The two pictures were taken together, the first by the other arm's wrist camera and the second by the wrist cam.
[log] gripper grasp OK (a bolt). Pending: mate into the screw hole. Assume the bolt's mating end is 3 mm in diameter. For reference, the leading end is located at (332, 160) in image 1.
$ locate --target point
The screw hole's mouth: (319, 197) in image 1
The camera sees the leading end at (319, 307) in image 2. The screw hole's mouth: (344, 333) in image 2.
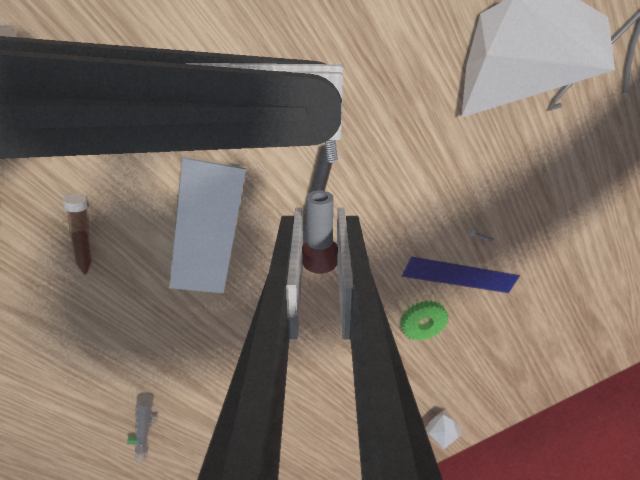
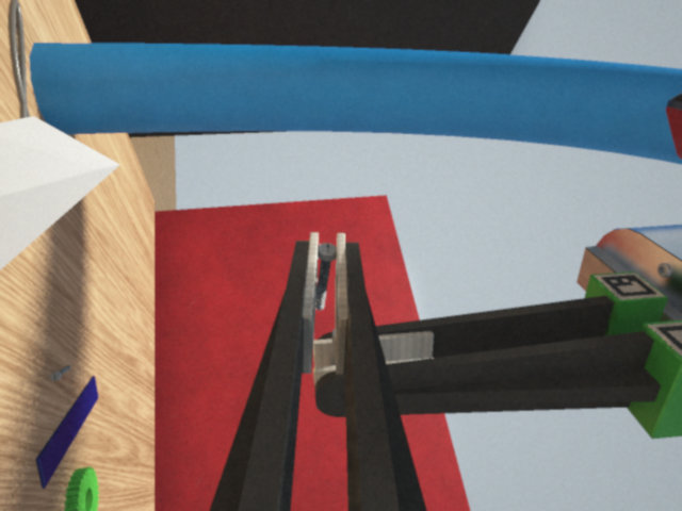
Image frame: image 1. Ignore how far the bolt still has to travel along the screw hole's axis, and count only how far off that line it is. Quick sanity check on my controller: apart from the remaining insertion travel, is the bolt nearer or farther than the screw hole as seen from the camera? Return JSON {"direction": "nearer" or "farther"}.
{"direction": "farther"}

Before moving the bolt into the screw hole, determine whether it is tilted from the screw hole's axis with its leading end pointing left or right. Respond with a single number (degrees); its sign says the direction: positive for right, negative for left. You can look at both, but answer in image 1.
7.4

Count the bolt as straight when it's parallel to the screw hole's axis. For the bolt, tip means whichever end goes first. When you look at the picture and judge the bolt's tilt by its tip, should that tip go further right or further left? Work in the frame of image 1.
The tip should go further left.

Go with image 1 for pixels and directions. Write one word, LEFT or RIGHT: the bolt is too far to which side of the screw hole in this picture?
RIGHT

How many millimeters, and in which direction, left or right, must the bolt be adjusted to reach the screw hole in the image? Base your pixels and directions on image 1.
3.4 mm, left

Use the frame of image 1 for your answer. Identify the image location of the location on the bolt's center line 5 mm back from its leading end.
(330, 143)

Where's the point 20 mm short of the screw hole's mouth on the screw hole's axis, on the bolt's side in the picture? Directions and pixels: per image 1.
(319, 124)

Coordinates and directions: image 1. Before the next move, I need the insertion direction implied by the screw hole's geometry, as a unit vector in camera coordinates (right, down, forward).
[0.00, 0.81, 0.58]

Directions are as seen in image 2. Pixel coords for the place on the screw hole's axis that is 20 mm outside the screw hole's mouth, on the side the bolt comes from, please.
(348, 276)

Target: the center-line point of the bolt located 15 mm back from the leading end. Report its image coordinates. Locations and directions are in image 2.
(325, 267)

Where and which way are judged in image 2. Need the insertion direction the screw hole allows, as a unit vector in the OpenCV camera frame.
[-0.05, 0.88, 0.48]

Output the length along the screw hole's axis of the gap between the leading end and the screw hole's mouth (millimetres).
7.1

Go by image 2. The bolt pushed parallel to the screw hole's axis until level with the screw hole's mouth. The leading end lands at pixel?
(318, 326)

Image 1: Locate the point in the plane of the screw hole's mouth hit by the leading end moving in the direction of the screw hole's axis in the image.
(332, 183)

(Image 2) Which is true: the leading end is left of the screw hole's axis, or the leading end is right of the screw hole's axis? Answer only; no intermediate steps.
left

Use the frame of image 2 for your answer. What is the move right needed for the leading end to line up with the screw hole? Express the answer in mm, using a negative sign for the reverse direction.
8.0
